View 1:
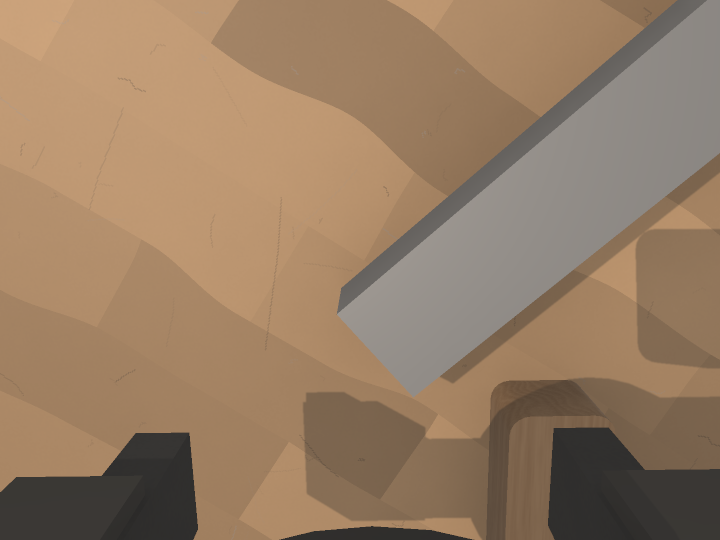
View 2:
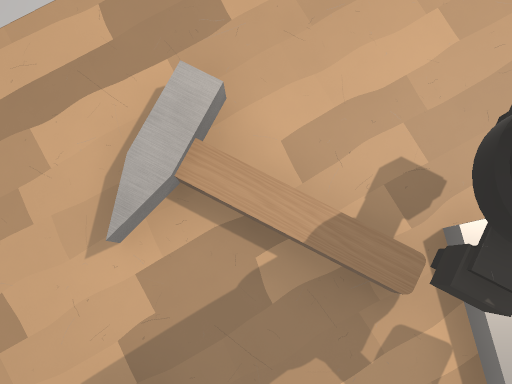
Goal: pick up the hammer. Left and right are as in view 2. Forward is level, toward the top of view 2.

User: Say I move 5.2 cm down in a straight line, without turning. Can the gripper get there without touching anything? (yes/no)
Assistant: no
